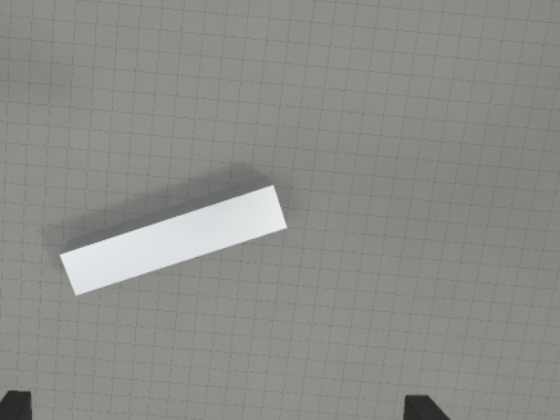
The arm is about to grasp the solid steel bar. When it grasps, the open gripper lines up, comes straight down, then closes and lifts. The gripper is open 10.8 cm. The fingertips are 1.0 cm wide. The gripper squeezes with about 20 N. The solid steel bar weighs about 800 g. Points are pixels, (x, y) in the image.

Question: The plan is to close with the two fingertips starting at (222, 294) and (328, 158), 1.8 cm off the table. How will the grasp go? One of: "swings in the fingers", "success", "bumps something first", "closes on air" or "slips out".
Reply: slips out
